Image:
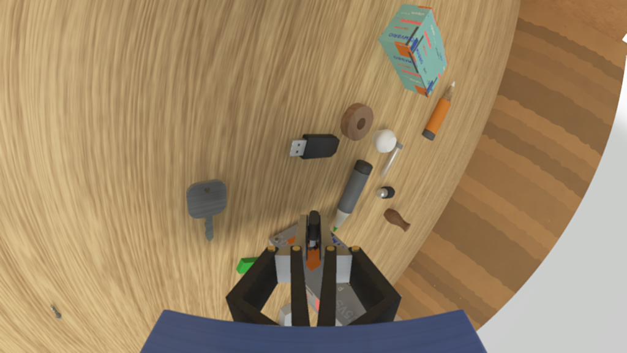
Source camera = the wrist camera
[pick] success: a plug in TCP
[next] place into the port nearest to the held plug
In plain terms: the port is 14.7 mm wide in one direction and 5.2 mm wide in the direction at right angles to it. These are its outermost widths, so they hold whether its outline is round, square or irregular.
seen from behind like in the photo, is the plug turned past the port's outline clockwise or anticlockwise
clockwise
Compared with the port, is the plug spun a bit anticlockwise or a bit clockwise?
clockwise
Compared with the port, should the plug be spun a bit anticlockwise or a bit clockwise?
anticlockwise
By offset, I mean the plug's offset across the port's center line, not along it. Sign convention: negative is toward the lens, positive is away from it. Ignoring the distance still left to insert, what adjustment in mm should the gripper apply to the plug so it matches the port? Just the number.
3
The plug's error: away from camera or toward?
Toward the camera.
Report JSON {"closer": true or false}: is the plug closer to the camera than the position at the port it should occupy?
{"closer": true}
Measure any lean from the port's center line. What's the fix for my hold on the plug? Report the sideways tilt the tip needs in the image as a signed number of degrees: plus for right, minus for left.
3°
